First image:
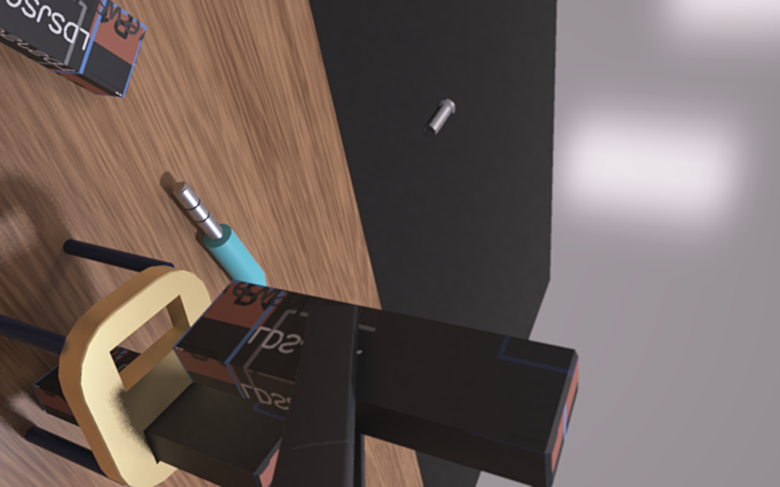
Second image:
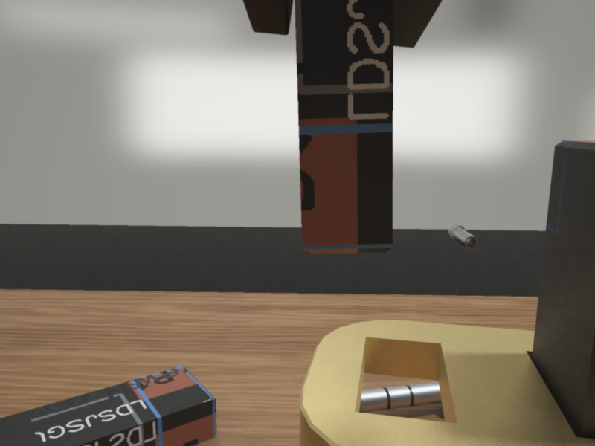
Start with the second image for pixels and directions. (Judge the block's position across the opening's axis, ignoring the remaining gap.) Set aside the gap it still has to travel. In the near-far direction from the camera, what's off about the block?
It's too far from the camera.
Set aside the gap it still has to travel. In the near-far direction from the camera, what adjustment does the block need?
Move it nearer the camera.
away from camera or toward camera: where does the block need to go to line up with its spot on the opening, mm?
toward camera, 0.9 mm
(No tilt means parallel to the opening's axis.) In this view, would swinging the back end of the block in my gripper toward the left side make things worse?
Yes
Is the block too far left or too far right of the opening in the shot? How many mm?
Left, 10.3 mm
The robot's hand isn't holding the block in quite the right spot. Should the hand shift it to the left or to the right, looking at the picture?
It should shift it to the right.
